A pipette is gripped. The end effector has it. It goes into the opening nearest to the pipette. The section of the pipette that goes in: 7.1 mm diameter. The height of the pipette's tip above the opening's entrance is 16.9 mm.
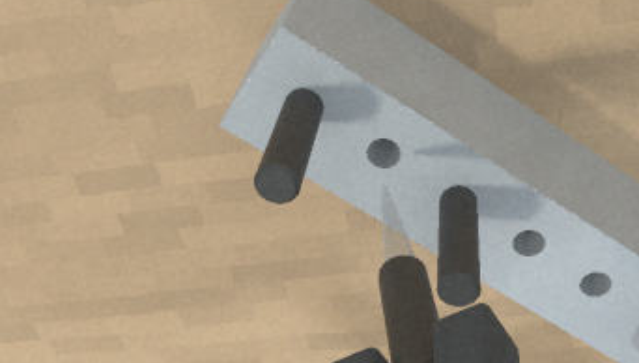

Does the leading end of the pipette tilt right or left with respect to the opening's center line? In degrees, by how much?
Left, 9 deg
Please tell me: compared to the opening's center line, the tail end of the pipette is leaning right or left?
Right
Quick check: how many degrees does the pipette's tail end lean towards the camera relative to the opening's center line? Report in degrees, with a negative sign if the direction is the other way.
5
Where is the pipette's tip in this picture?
(384, 187)
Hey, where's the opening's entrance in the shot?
(383, 153)
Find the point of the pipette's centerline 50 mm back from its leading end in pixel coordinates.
(411, 316)
